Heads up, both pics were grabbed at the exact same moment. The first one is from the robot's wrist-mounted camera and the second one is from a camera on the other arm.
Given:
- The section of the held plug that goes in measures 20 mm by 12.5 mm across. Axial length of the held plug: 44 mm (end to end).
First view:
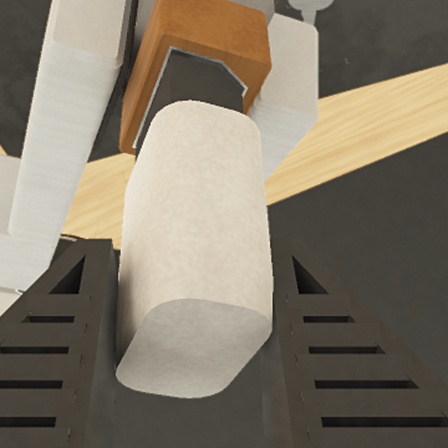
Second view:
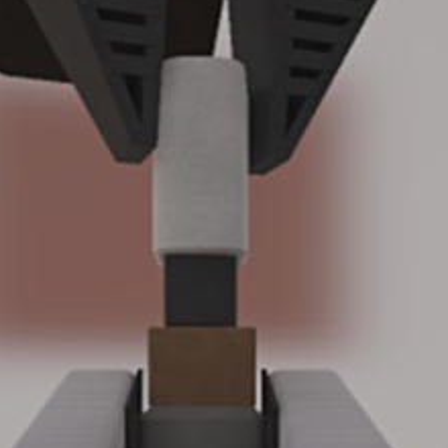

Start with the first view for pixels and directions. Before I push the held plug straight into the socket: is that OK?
Yes. It's lined up and straight, so slide it straight in.

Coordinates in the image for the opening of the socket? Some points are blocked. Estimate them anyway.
(190, 111)

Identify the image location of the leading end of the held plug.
(189, 113)

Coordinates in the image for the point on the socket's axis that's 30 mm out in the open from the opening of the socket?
(191, 258)

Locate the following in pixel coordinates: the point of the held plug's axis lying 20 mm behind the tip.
(189, 205)

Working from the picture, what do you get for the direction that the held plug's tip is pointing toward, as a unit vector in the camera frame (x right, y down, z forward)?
[0.00, -0.81, 0.59]

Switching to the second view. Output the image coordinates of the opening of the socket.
(202, 331)

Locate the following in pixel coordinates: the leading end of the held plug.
(200, 329)

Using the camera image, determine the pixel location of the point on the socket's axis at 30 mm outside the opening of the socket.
(202, 165)

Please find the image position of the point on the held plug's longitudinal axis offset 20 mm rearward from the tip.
(200, 218)

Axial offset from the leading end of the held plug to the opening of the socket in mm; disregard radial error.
0.4 mm

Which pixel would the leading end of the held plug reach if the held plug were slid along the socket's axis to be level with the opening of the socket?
(200, 331)

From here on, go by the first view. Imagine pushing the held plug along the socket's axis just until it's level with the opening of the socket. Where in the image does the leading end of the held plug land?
(189, 111)

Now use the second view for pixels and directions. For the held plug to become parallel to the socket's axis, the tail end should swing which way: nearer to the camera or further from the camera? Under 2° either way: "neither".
neither

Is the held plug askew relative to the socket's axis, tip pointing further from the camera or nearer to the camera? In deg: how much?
0°
